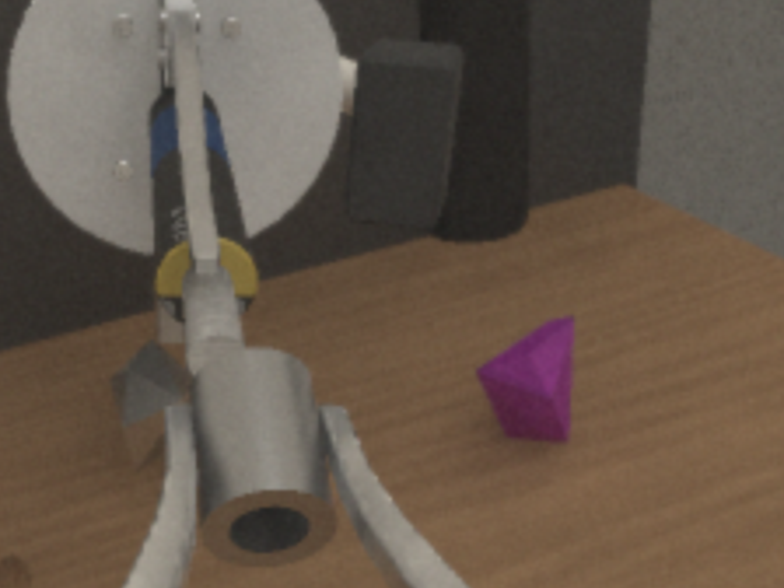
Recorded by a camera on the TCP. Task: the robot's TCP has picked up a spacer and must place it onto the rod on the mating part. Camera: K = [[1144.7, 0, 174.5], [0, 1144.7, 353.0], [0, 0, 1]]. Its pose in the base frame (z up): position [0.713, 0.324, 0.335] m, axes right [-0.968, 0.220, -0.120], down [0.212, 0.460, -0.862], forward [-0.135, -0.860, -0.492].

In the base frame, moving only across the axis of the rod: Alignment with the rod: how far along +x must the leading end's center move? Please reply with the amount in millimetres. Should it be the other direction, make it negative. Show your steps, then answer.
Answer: Move right ≈ -3.4 mm, along [-0.98, 0.18, 0.04]
Move farther from the camera ≈ 1.8 mm, along [-0.04, 0.05, -1.00]
x: -3.4 × -0.98 + 1.8 × -0.04 = 3.3 mm
Answer: 3.3
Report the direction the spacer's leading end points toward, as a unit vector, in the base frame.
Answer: [-0.19, -0.93, 0.31]
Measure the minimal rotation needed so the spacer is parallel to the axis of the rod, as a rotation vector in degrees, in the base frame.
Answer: [20, -4, 1]
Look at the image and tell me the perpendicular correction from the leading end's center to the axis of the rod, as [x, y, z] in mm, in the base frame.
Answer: [3.3, -0.5, -1.9]
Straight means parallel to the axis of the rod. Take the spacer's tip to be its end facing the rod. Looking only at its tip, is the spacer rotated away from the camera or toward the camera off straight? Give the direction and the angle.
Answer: Toward the camera, 20°
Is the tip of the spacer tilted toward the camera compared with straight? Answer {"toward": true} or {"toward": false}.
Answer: {"toward": true}
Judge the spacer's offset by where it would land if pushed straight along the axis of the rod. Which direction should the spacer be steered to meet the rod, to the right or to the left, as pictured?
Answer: It should be steered to the left.
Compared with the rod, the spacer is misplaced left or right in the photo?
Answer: Right
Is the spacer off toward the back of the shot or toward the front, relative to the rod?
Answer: Toward the front
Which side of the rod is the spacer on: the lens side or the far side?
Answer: the lens side
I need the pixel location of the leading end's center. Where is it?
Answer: (249, 388)
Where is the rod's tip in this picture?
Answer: (217, 361)
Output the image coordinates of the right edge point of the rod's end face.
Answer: (246, 356)
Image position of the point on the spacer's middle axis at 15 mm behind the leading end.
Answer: (263, 488)
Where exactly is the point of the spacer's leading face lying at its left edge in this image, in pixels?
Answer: (188, 396)
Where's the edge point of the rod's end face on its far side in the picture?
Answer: (222, 386)
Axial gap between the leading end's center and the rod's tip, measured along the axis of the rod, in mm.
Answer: 11.6 mm
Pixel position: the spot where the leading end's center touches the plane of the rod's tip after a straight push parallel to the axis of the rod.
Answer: (241, 345)
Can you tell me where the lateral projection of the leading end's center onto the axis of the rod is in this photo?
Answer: (224, 404)
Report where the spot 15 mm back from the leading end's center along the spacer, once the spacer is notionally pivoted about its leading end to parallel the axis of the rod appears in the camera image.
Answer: (262, 453)
